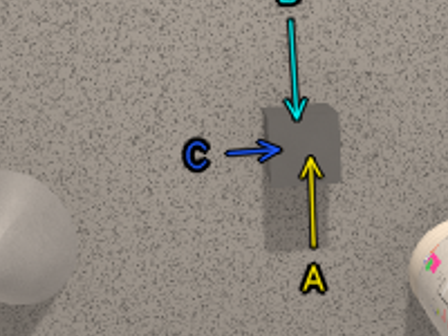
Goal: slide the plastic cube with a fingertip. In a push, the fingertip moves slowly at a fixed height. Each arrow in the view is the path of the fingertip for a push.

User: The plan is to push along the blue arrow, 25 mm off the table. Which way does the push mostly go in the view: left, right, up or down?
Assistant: right

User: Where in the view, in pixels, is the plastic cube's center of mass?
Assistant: [300, 143]

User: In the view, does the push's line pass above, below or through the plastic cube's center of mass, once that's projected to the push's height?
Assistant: Through it

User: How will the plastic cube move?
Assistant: It slides along with almost no turn.
